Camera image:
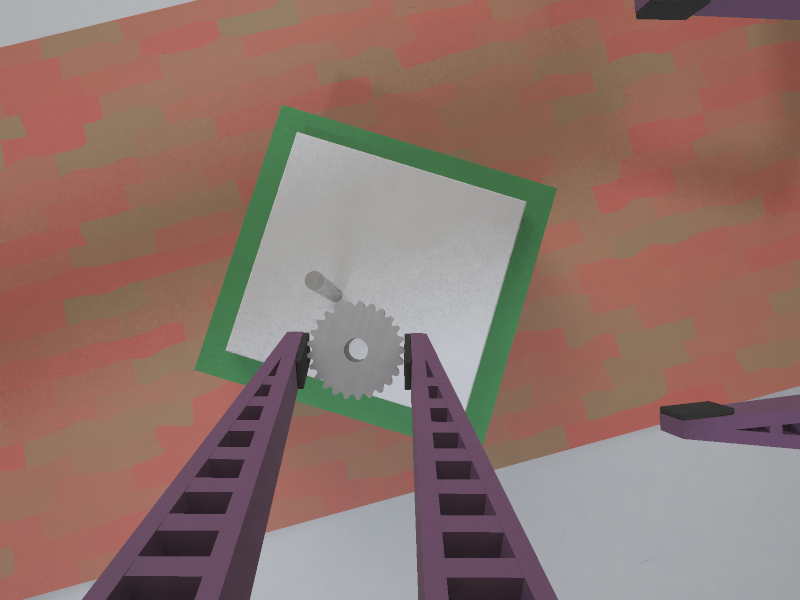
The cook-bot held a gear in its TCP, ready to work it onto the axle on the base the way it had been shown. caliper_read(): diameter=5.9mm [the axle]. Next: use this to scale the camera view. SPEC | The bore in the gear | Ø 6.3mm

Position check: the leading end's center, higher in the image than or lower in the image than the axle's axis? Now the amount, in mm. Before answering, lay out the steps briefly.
Leading end at (359, 348), axle at (314, 280)
Gap along the axis ≈ 5.4 mm
Pushed straight on, it lands at (360, 348)
Its miss has a component of 67.5 px toward the bottom of the picture
Scale that way ≈ 3.3 px/mm
Offset = 67.5 / 3.3 = 20.5 mm
Final answer: 20.5 mm lower

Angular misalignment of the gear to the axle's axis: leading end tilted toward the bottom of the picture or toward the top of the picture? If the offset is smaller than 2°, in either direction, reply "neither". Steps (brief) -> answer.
Leading end at (359, 348)
10 mm back along its center line: (357, 349)
If it were straight, that would be at (357, 349)
The difference has a component of 0.0 px toward the top of the picture
At about 3.66 px/mm, that's 0.0 / 3.66 = 0.0 mm
Its rear end leans asin(0.0 / 10) = 0° that way
Final answer: neither

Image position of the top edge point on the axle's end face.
(314, 270)

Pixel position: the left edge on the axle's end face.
(304, 280)

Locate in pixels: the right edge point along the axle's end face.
(324, 280)

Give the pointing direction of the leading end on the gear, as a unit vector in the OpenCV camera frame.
[-0.01, 0.07, 1.00]

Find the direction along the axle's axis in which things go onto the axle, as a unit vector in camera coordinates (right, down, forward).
[-0.02, 0.07, 1.00]

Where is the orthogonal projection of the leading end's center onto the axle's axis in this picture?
(311, 278)
